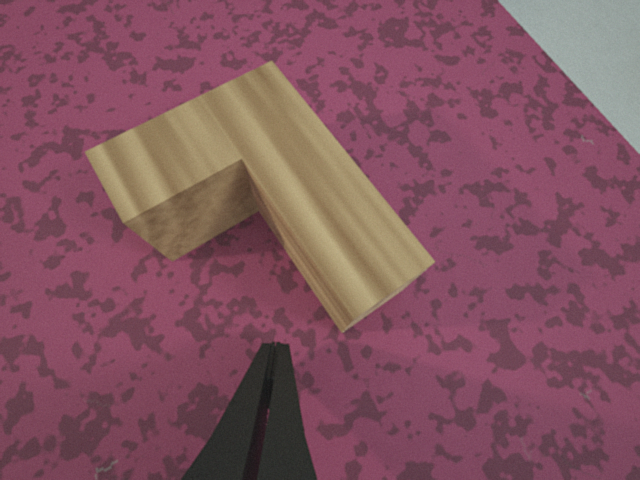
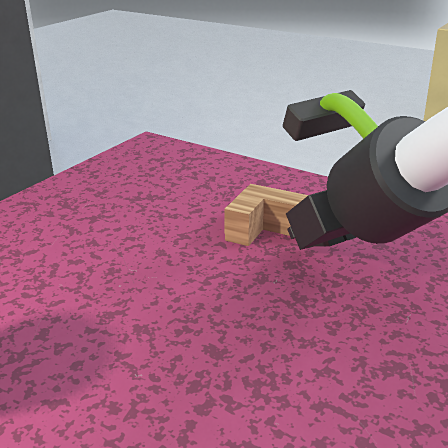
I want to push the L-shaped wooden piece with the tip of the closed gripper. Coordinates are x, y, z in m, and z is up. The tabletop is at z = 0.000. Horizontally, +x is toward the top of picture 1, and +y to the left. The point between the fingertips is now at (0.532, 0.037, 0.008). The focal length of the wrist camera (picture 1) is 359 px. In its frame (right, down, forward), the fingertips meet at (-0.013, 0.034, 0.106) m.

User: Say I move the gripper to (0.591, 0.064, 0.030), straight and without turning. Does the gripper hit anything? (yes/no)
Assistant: yes

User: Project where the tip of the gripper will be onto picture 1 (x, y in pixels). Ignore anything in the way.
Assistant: (185, 140)
